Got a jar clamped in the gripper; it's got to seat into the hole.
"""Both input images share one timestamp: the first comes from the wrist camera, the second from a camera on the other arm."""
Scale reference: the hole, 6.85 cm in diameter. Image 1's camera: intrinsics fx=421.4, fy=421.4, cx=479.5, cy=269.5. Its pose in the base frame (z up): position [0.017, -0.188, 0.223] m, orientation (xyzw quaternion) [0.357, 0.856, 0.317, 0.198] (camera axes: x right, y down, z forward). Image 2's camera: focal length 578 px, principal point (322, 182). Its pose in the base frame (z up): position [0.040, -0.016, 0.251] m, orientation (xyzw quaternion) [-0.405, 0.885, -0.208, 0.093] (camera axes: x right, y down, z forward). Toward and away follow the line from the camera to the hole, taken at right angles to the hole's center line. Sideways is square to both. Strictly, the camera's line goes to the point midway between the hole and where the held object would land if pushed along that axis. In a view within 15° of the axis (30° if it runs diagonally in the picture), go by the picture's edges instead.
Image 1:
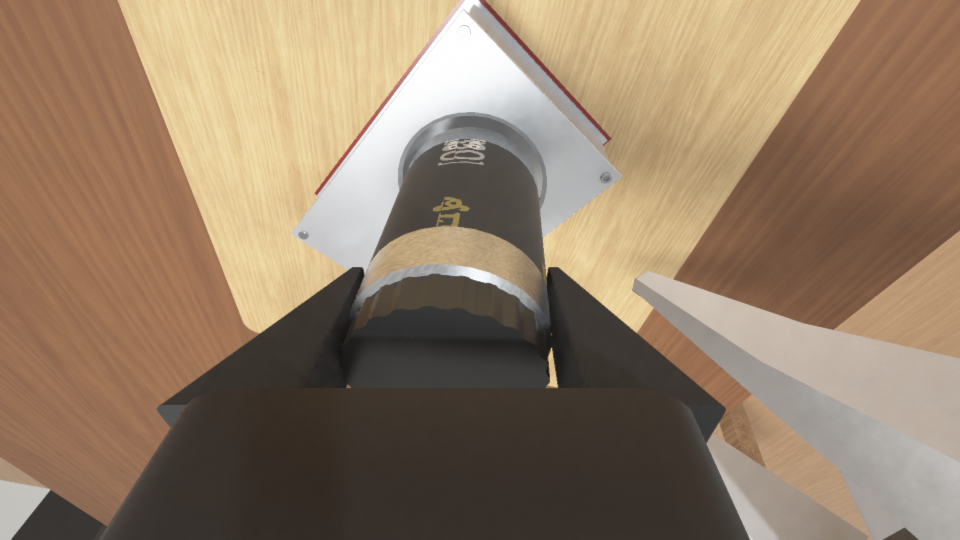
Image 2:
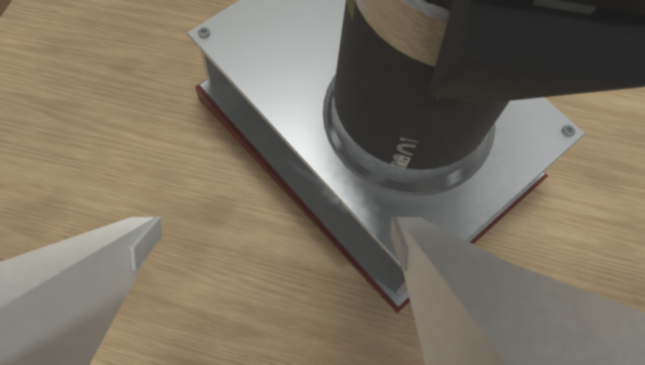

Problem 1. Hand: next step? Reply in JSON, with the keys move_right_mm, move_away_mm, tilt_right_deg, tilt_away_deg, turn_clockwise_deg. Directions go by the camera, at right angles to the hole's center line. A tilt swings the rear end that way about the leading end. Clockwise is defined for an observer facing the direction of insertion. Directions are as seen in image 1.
{"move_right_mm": -0.3, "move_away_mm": -1.1, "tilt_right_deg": 0, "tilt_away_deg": 0, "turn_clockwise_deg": 0}
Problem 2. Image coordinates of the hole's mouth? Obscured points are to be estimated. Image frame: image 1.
(471, 186)
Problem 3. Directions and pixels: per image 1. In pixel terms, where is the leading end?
(472, 189)
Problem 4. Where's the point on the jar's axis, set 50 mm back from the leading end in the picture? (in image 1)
(463, 251)
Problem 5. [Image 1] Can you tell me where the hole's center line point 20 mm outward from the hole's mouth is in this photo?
(468, 208)
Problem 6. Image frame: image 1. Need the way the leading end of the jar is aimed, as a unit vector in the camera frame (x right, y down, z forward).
[0.06, -0.64, 0.76]
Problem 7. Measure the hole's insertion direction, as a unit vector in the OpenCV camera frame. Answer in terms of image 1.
[0.06, -0.64, 0.76]
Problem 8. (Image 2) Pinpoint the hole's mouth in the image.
(409, 115)
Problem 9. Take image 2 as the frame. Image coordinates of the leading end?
(406, 114)
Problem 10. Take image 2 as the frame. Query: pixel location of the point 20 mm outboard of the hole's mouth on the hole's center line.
(419, 89)
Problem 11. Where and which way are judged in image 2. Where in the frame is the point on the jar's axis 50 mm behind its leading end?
(435, 41)
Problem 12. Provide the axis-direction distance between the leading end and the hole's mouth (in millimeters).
0.1 mm
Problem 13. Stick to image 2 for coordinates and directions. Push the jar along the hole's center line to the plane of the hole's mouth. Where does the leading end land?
(406, 115)
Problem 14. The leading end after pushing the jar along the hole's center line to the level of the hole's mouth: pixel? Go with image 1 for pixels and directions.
(472, 188)
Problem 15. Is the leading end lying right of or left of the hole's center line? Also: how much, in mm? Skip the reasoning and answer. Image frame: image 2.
Left, 1.0 mm
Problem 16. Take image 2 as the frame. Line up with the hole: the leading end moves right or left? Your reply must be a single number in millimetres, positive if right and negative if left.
+1.0
